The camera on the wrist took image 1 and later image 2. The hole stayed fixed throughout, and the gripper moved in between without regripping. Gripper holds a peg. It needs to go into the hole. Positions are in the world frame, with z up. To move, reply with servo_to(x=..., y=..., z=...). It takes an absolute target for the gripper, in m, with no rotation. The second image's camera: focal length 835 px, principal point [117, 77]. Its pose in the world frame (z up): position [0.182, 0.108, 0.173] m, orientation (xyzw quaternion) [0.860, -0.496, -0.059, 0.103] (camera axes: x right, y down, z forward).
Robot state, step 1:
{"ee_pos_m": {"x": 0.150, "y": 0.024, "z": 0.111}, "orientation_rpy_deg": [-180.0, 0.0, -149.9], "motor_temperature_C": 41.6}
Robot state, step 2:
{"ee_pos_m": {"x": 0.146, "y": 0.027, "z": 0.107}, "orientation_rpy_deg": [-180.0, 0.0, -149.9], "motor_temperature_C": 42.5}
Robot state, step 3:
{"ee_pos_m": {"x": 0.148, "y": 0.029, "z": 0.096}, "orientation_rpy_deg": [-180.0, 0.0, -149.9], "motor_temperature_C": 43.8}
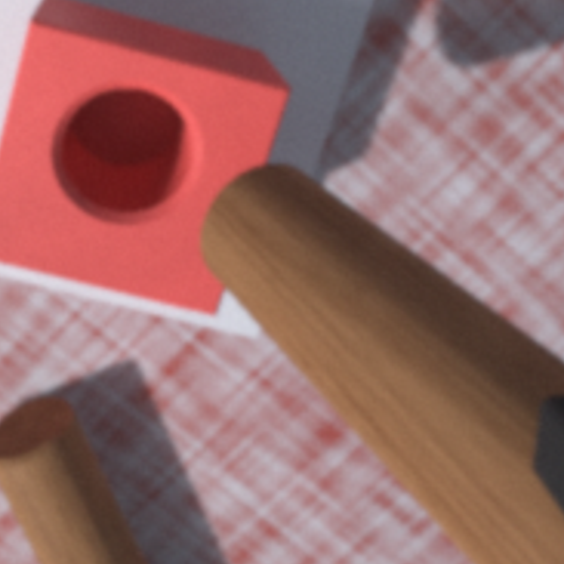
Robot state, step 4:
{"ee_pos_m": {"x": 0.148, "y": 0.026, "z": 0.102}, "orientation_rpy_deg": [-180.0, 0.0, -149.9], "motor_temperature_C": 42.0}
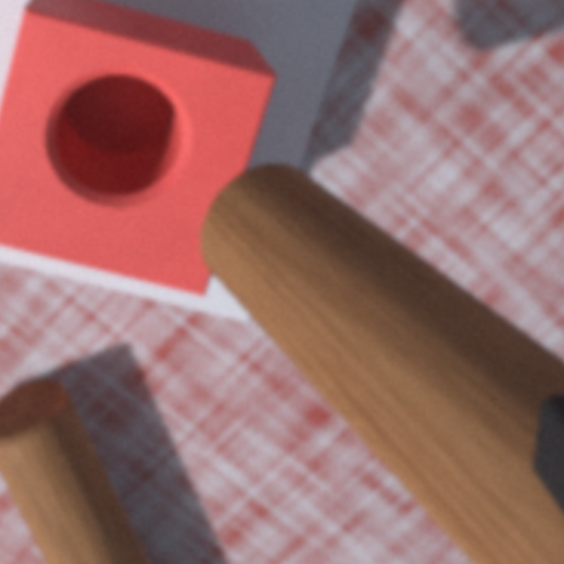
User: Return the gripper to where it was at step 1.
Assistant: servo_to(x=0.150, y=0.024, z=0.111)
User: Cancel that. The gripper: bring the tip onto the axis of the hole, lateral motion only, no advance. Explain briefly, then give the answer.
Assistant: Now at {"x": 0.148, "y": 0.026, "z": 0.102}
Move by {"x": -0.005, "y": 0.028, "z": 0.000}
x: 0.148 - 0.005 = 0.143
y: 0.026 + 0.028 = 0.054
z: 0.102 + 0.000 = 0.102
So: servo_to(x=0.143, y=0.054, z=0.102)
